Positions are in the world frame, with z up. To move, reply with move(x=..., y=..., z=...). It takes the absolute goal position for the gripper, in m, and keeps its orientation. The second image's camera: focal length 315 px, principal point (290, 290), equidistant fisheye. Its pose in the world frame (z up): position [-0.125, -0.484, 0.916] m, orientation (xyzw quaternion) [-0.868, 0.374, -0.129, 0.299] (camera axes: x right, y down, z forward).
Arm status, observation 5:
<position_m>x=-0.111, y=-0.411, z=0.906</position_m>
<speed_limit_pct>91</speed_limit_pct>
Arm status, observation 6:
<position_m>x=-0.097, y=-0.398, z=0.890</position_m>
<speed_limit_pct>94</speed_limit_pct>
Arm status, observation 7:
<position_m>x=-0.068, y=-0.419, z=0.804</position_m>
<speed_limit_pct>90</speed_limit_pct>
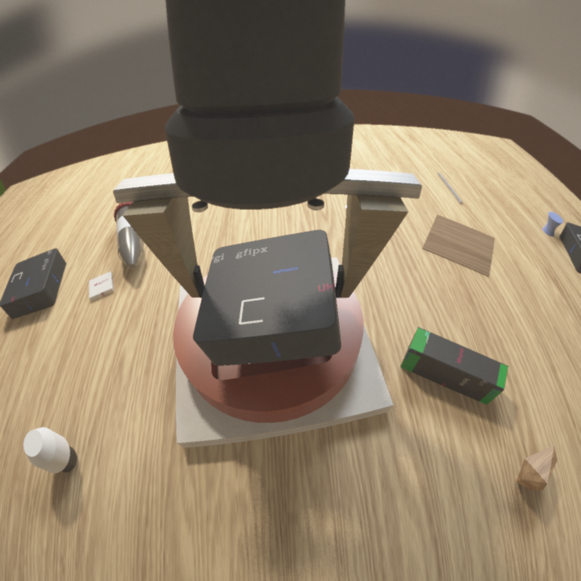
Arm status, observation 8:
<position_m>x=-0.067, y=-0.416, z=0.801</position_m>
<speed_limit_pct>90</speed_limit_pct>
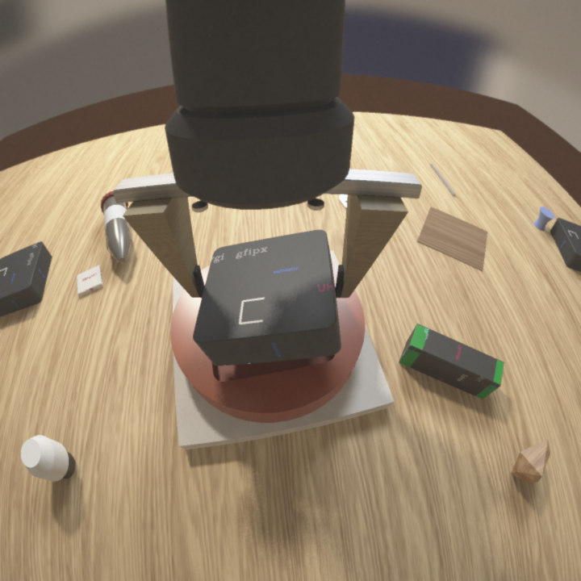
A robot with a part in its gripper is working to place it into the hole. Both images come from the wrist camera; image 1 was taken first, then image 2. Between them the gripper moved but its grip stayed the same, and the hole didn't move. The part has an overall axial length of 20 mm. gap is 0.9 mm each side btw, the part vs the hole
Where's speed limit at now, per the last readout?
90%
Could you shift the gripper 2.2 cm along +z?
move(x=-0.067, y=-0.416, z=0.823)
